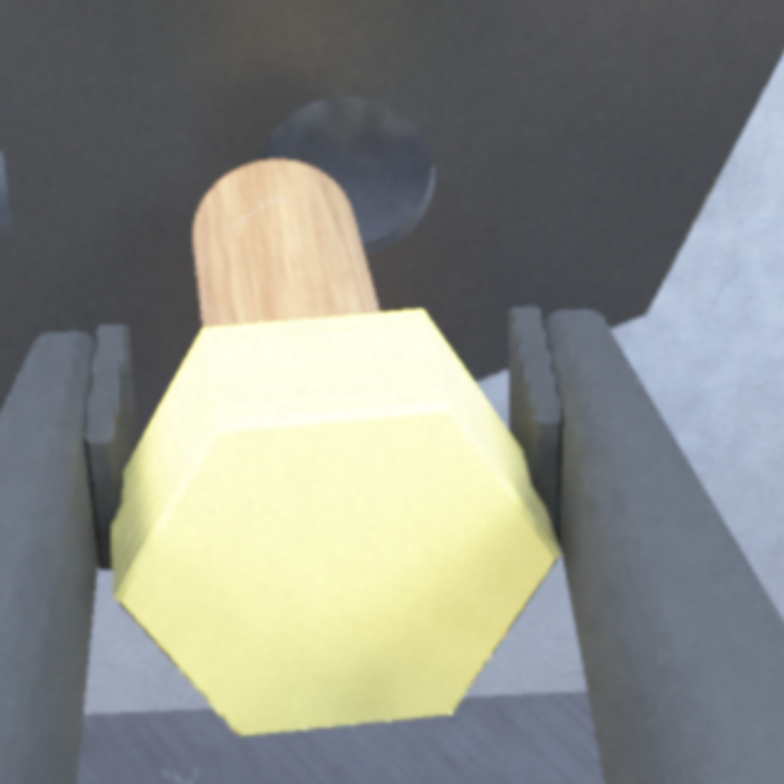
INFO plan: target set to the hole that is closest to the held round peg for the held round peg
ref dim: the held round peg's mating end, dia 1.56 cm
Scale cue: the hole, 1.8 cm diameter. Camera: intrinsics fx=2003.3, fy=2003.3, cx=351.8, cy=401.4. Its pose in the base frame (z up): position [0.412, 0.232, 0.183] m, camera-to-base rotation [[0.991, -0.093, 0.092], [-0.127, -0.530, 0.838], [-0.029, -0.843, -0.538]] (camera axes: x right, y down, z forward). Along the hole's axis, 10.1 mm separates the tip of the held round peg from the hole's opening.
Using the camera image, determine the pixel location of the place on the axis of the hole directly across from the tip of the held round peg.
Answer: (349, 225)

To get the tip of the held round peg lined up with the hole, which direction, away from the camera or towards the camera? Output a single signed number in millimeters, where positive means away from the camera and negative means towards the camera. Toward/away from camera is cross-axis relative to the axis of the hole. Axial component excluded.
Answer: 0.4

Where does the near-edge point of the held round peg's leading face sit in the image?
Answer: (269, 170)

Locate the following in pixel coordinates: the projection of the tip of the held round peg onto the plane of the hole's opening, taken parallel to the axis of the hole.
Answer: (272, 178)

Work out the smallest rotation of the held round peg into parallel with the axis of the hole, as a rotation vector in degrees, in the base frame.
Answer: [0, 0, -5]

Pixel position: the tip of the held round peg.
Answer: (272, 224)

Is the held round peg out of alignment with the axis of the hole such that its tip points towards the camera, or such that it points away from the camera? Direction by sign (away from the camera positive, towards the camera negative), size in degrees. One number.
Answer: 0

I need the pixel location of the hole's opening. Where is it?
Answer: (345, 179)

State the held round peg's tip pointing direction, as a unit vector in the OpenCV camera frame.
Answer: [-0.12, -0.52, 0.84]

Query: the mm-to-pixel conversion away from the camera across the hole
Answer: 8.9

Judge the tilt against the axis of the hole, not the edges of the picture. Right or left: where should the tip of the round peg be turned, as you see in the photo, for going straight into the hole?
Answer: right

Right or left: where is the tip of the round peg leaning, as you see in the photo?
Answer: left

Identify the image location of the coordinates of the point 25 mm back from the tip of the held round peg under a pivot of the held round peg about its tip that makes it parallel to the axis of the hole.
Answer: (273, 357)

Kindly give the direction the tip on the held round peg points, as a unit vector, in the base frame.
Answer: [0.01, 1.00, -0.01]

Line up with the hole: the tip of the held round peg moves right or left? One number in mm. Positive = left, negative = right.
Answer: -7.4

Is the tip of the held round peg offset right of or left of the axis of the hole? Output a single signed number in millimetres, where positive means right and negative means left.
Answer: -7.4

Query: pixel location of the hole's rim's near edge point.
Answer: (343, 97)

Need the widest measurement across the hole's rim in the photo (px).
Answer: 177 px

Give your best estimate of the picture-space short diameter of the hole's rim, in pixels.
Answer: 159 px

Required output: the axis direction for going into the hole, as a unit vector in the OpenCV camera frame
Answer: [-0.04, -0.54, 0.84]

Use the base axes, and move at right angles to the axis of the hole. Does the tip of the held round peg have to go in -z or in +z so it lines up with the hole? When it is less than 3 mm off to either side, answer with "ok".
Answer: ok
